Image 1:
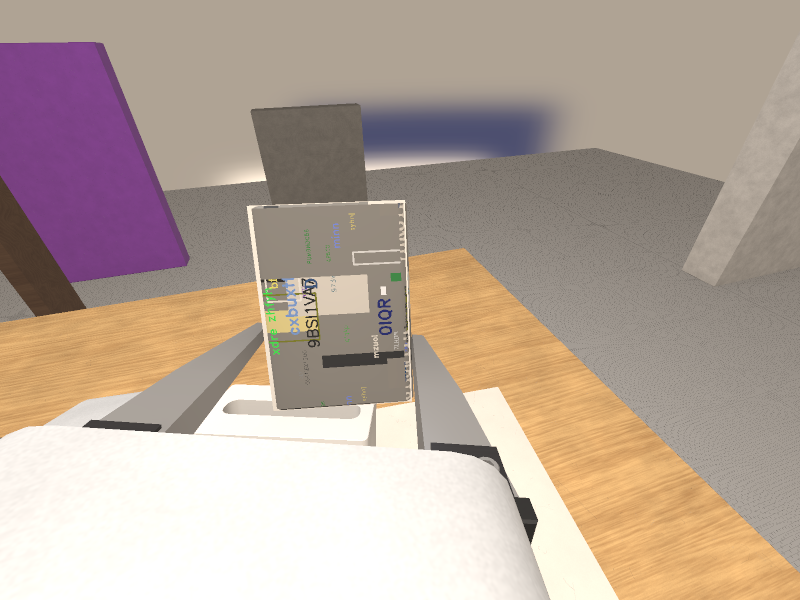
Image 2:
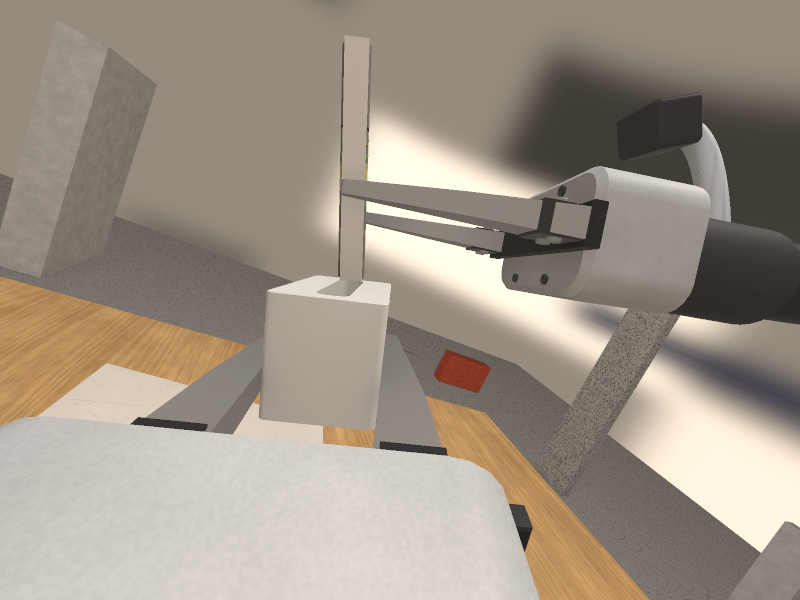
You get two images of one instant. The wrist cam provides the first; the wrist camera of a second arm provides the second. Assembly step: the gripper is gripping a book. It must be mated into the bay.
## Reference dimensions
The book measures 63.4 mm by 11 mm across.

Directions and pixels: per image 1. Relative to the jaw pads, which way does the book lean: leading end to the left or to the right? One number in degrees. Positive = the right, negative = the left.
+7
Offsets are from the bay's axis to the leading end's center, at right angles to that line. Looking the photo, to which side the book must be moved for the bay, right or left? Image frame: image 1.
Left
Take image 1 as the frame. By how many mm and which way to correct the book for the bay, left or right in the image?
24.3 mm left
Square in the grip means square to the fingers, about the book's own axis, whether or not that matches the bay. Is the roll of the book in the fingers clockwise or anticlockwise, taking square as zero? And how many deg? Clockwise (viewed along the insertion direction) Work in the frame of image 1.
3 deg anticlockwise
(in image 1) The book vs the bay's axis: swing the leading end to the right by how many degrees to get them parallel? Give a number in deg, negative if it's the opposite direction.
-3
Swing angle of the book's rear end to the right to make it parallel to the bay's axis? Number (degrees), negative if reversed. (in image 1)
+3
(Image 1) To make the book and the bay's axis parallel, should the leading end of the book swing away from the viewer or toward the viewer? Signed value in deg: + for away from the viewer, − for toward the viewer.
+4
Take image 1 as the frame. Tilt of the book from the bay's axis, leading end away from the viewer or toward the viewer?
Toward
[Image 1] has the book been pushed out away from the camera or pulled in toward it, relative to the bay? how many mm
pulled in toward the camera, 6.7 mm
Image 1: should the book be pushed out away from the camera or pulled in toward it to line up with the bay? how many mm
pushed out away from the camera, 6.7 mm
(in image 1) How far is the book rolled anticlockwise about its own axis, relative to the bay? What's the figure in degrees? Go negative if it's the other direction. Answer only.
+6
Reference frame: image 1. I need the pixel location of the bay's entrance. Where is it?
(292, 408)
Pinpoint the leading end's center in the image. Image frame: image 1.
(345, 401)
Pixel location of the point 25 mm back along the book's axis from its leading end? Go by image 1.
(341, 350)
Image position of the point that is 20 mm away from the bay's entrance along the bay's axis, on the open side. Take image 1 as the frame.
(289, 370)
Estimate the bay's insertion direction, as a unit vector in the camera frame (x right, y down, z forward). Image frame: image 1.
[-0.03, 0.96, 0.28]
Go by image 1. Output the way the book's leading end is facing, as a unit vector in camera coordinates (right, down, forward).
[0.04, 0.98, 0.22]
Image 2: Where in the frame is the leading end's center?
(352, 270)
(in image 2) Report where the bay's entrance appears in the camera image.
(344, 286)
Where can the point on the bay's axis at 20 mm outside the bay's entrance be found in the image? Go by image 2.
(348, 239)
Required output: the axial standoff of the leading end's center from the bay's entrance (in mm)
5.3
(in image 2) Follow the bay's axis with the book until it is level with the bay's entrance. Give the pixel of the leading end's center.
(351, 281)
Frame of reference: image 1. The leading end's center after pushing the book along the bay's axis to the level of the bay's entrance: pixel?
(345, 411)
